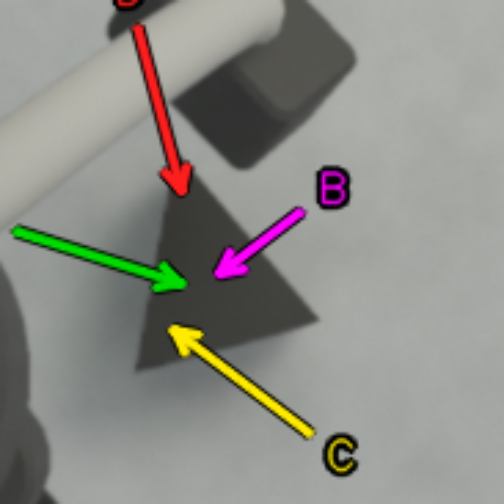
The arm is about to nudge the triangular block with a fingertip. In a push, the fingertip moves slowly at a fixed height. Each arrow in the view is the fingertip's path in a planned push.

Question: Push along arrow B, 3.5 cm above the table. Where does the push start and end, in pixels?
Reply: From (300, 212) to (219, 274)

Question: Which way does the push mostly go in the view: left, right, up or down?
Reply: left

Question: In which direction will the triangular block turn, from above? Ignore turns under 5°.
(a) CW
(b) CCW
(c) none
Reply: c
